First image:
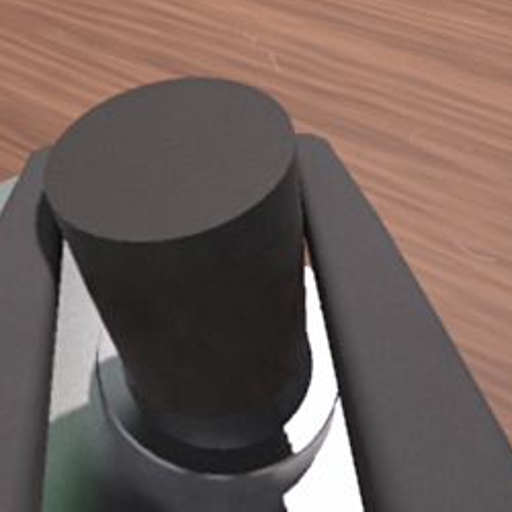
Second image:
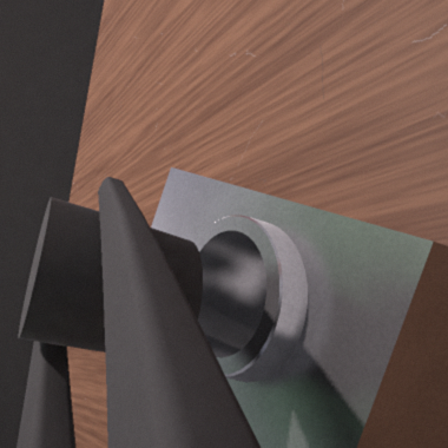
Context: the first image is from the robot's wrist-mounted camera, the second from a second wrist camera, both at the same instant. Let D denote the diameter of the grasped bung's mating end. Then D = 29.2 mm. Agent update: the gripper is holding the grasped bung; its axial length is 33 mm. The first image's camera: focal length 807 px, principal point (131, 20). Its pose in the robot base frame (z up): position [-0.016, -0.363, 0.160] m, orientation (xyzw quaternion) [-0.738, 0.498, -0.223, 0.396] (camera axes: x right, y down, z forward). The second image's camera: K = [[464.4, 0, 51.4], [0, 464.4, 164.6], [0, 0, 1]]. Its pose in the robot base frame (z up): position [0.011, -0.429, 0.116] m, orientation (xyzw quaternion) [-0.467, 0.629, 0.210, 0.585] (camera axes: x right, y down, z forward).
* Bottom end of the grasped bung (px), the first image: (213, 332)
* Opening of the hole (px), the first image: (216, 351)
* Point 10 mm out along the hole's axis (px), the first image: (216, 313)
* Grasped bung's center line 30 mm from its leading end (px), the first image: (171, 166)
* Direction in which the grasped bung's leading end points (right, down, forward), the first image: [0.22, 0.86, 0.46]
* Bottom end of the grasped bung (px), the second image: (178, 298)
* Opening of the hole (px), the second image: (221, 291)
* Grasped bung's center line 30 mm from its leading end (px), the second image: (47, 268)
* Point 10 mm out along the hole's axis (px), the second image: (185, 281)
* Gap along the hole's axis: 12.8 mm
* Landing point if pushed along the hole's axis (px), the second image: (226, 310)
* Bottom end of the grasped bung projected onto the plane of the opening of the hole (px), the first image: (213, 382)
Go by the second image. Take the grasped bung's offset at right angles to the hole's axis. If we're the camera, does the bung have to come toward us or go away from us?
away from us
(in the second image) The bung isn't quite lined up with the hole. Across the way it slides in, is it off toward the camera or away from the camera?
toward
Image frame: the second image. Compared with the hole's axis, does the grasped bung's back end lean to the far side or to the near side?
Far side
